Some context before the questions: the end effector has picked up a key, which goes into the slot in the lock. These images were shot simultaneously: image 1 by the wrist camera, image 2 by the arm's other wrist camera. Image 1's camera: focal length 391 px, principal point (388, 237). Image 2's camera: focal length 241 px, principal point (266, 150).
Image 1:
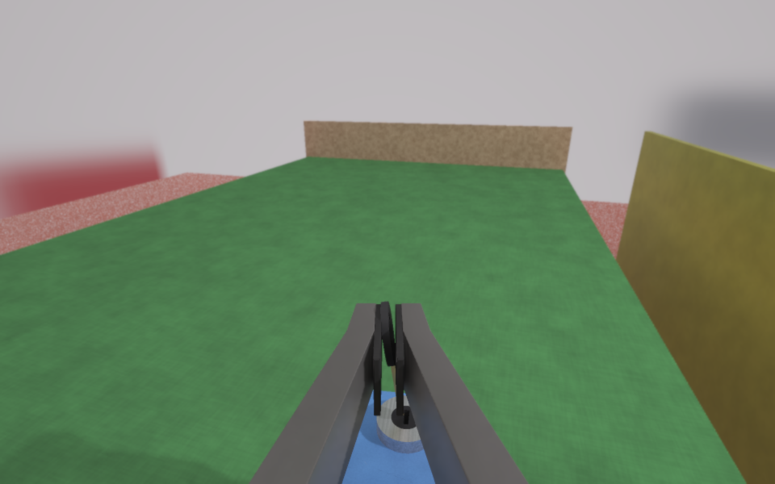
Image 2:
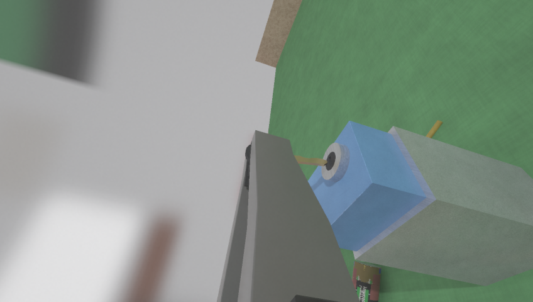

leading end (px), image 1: (401, 413)
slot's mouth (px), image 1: (406, 417)
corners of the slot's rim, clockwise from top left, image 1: (404, 409), (409, 410), (408, 424), (402, 424)
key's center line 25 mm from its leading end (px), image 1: (394, 370)
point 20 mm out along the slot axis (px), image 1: (406, 381)
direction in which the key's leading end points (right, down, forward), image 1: [0.13, 0.90, 0.40]
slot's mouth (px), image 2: (330, 161)
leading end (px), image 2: (326, 162)
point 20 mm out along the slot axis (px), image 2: (303, 153)
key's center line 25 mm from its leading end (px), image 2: (291, 158)
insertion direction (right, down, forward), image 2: [0.95, 0.26, 0.18]
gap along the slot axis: 0.0019 m
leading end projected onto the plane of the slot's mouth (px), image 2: (329, 163)
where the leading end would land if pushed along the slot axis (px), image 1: (401, 416)
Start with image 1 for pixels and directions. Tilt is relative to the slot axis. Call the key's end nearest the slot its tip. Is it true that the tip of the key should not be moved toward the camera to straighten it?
No
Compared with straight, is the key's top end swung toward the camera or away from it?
The top end is swung toward the camera.
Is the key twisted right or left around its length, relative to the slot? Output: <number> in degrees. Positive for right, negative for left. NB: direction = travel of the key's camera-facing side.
8
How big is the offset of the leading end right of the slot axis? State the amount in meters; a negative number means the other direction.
-0.0019
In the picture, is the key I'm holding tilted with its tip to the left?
No
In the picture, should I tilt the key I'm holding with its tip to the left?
Yes
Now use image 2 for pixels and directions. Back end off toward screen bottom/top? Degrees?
Toward screen bottom, 8°
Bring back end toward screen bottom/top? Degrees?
Toward screen top, 8°
